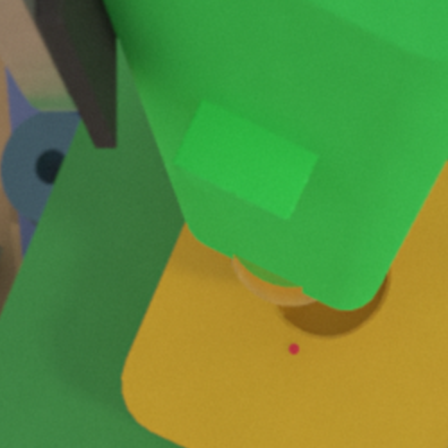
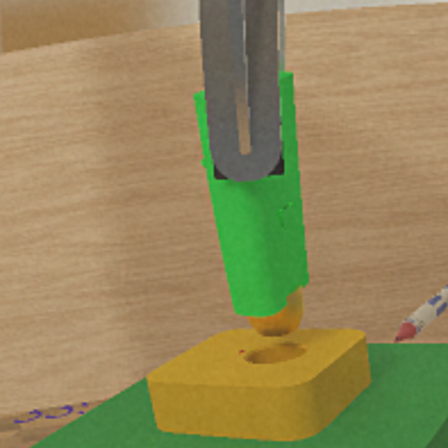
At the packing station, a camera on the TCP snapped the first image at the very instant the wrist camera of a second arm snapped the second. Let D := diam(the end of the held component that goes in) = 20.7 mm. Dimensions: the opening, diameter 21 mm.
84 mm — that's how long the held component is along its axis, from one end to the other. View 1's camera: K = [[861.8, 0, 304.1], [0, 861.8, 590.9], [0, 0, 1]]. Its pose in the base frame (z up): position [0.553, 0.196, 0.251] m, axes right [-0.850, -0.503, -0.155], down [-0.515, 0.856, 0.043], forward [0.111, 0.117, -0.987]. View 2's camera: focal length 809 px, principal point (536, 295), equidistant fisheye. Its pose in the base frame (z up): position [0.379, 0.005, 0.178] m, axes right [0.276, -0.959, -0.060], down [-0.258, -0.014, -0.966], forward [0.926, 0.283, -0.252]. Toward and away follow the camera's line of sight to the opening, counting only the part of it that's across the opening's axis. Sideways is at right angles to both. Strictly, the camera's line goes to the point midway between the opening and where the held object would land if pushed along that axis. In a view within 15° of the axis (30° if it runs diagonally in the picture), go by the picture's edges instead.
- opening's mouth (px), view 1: (327, 274)
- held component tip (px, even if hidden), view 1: (290, 252)
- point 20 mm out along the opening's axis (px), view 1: (311, 233)
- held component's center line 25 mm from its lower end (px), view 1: (293, 190)
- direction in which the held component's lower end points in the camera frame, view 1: [-0.03, -0.04, 1.00]
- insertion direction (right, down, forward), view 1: [0.16, -0.04, 0.99]
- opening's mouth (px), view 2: (275, 352)
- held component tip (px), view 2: (277, 326)
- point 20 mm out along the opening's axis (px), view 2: (267, 296)
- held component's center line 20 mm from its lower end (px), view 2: (269, 273)
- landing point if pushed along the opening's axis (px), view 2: (281, 347)
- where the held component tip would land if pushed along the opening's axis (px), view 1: (297, 267)

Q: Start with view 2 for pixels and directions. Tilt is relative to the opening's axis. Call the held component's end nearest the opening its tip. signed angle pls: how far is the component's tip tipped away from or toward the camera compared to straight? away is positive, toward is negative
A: +11°

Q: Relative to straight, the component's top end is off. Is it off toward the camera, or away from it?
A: toward

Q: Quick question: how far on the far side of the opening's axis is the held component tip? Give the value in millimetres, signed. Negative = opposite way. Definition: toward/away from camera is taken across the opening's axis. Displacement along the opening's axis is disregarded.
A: 5

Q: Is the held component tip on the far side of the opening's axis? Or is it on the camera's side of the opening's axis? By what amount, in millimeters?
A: 5 mm to the far side

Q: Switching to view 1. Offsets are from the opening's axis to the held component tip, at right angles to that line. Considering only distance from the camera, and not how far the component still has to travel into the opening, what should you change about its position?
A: Move it closer to the camera

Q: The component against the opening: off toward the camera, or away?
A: away
